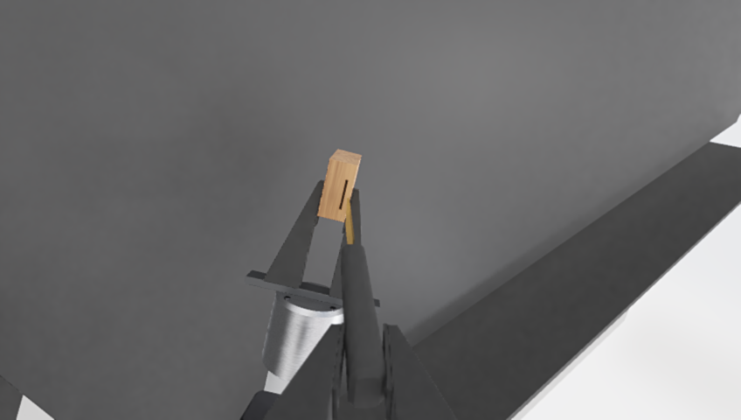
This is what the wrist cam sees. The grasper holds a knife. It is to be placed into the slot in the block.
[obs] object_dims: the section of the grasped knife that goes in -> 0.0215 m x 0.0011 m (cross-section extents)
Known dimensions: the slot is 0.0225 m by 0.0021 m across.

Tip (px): [346, 207]
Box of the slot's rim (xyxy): [338, 179, 348, 209]
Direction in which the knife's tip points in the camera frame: [-0.11, -0.42, 0.90]
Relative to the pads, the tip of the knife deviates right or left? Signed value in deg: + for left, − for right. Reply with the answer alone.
7
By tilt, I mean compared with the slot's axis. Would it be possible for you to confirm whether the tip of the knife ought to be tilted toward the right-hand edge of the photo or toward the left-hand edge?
It ought to be tilted toward the right-hand edge.
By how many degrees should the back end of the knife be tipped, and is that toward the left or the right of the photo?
10°, toward the left.
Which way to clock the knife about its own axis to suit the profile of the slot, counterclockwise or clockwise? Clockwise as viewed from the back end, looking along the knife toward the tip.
Clockwise
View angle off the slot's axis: 17°
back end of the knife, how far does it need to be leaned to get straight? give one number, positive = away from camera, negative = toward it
-4°
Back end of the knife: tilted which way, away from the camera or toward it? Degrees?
Away from the camera, 4°
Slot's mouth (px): [343, 194]
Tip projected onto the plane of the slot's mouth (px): [347, 206]
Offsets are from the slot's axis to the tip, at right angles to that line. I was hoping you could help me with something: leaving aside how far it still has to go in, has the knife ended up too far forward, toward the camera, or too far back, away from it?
back
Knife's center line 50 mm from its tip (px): [350, 243]
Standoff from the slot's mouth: 2 mm
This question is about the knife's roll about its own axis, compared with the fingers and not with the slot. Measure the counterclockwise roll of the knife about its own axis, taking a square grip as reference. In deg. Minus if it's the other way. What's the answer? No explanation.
-3
